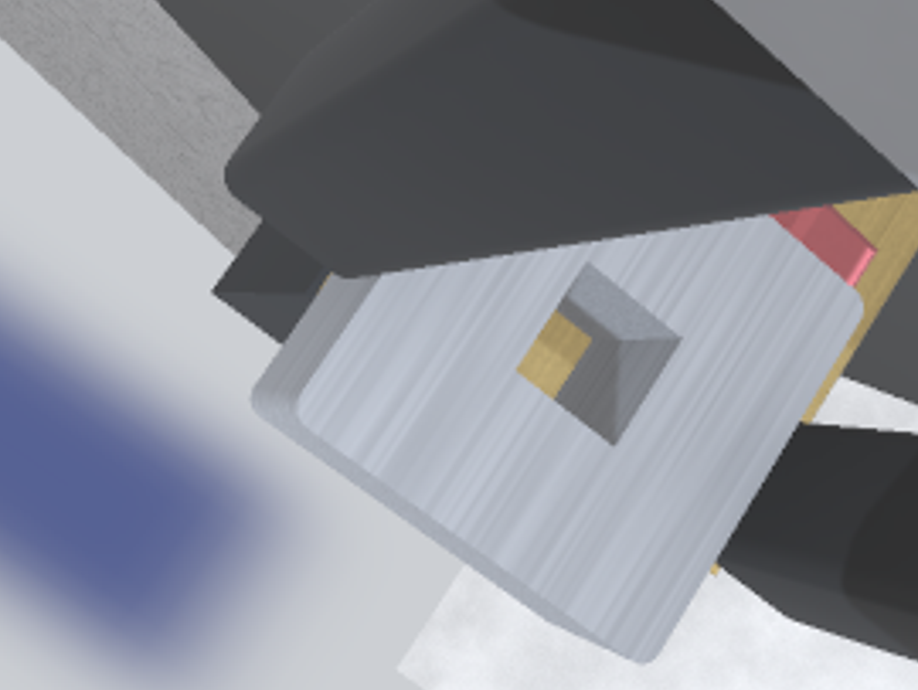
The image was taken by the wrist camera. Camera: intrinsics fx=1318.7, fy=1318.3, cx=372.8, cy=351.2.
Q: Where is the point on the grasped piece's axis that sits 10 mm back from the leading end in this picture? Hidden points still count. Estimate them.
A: (572, 353)
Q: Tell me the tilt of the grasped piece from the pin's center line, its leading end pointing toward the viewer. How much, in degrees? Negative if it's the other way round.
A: -1
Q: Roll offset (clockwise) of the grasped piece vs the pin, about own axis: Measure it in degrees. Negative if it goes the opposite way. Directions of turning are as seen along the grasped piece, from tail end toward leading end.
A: 0
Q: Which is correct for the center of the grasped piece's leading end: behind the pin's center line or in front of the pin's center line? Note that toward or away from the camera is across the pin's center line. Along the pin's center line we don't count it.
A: In front
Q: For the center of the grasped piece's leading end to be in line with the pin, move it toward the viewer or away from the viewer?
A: Away
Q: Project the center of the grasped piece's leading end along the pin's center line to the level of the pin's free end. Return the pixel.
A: (506, 351)
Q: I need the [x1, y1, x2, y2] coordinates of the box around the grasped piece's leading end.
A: [241, 66, 761, 631]
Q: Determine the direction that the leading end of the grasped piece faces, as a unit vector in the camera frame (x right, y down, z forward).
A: [-0.31, -0.01, 0.95]
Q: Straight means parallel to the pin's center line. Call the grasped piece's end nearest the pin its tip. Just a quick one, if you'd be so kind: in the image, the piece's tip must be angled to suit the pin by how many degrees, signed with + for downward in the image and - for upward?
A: -2°
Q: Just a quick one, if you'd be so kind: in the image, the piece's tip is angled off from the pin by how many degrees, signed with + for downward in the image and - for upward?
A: +2°
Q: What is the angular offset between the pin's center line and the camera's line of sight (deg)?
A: 38
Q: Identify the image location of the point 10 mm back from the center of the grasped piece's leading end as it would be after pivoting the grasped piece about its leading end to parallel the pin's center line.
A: (574, 358)
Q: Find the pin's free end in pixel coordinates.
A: (829, 259)
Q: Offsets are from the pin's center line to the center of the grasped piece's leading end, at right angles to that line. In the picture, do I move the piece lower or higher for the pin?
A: Move it higher in the picture.
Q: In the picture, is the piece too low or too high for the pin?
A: It's too low in the picture.
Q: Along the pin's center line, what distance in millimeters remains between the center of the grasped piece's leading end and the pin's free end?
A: 2 mm
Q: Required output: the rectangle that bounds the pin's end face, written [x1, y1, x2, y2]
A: [784, 205, 873, 312]
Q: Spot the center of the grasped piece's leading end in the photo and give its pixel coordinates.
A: (518, 352)
